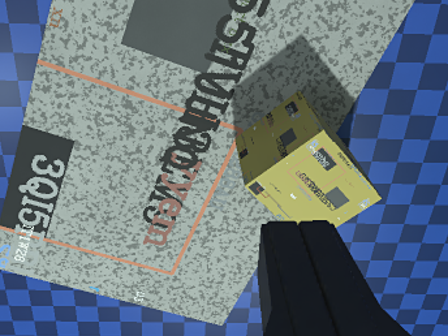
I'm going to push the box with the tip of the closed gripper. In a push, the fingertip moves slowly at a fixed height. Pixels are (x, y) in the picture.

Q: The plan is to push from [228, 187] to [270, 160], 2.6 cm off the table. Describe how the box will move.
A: It slides, and turns clockwise by about 25° (seen from above).
